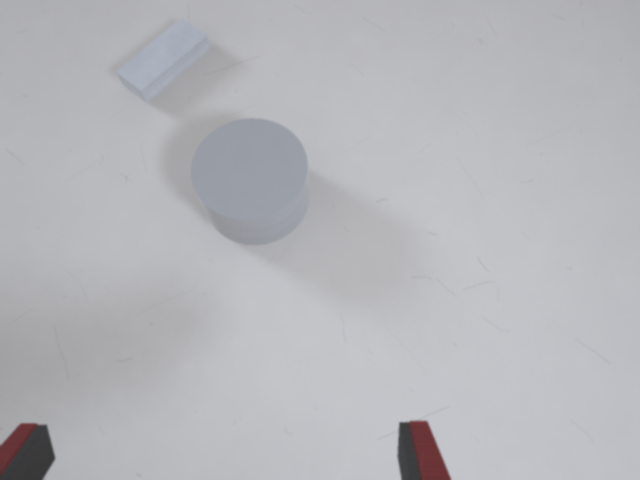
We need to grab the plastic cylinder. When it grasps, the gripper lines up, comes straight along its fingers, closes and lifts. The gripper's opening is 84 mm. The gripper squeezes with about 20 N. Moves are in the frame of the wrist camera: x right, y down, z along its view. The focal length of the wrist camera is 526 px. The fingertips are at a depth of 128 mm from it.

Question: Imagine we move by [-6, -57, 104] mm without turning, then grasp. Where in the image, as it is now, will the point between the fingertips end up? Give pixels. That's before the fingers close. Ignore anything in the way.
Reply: [253, 221]

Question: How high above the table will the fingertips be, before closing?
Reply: 26 mm

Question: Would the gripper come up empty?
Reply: Yes

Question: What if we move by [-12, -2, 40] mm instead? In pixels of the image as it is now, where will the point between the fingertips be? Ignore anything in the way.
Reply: [208, 387]

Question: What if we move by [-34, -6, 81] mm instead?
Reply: [176, 346]

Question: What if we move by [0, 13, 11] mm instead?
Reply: [232, 471]

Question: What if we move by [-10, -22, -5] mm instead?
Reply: [179, 354]

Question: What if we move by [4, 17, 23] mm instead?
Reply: [254, 468]

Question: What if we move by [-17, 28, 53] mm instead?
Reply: [203, 461]
